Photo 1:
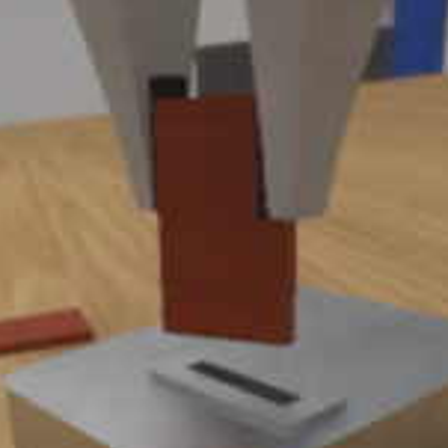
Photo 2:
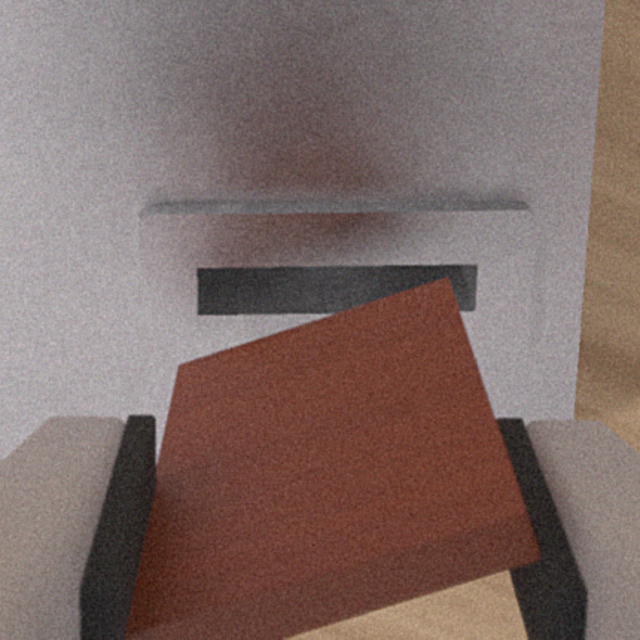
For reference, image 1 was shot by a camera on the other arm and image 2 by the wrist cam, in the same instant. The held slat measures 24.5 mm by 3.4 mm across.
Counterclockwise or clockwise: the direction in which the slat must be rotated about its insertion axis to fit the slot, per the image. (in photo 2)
clockwise
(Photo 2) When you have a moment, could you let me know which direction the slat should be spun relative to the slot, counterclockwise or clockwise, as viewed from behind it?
Clockwise
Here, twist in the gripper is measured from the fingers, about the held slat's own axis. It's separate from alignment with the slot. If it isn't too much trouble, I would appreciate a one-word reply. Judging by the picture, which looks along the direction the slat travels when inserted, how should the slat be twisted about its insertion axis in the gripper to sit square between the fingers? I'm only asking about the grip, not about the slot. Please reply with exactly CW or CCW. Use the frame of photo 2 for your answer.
CW
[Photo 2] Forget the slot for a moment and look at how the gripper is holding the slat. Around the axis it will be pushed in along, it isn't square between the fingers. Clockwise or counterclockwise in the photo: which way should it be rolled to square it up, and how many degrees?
clockwise, 19 degrees
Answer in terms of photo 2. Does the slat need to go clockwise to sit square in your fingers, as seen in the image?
Yes
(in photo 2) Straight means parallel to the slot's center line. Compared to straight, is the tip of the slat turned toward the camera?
No
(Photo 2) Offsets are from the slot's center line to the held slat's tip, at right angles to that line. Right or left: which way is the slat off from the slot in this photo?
It's off to the left.
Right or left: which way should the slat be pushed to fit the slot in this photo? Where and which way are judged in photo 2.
It should be pushed to the right.
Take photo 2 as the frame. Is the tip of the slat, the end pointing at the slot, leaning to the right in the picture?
Yes
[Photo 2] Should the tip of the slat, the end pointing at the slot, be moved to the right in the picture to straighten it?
No
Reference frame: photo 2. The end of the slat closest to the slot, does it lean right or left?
It leans right.
